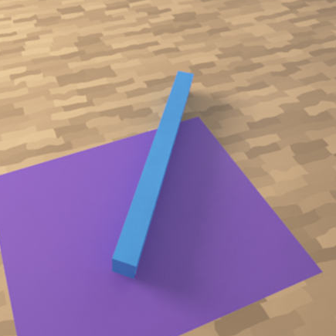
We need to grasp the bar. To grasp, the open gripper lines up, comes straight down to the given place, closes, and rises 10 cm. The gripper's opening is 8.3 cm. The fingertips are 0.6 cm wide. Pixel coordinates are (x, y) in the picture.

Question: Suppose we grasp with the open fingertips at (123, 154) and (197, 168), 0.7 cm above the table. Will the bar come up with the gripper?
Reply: Yes.
